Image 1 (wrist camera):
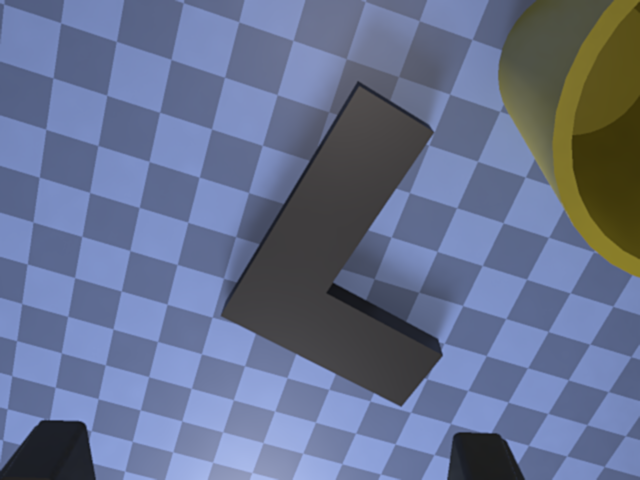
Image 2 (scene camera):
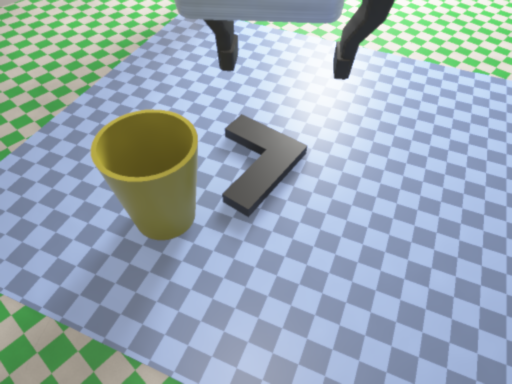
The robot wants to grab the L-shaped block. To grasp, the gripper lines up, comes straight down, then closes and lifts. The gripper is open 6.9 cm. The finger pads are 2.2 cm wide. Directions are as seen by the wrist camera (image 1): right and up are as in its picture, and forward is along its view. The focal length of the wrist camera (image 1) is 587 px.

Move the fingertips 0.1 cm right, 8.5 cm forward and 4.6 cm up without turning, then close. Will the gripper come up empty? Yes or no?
No
